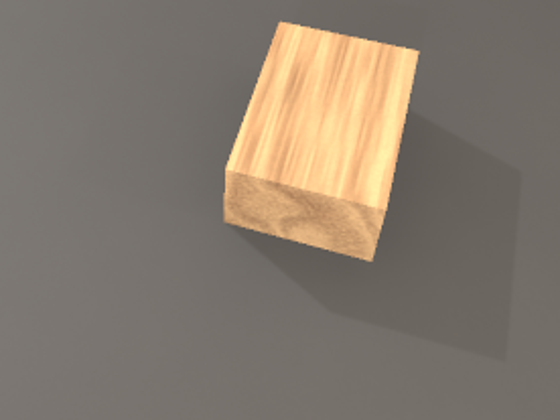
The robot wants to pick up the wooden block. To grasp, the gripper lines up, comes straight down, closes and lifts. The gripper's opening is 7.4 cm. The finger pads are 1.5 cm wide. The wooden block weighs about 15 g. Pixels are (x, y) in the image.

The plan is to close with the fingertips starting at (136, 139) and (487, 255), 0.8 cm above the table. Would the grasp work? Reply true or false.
true
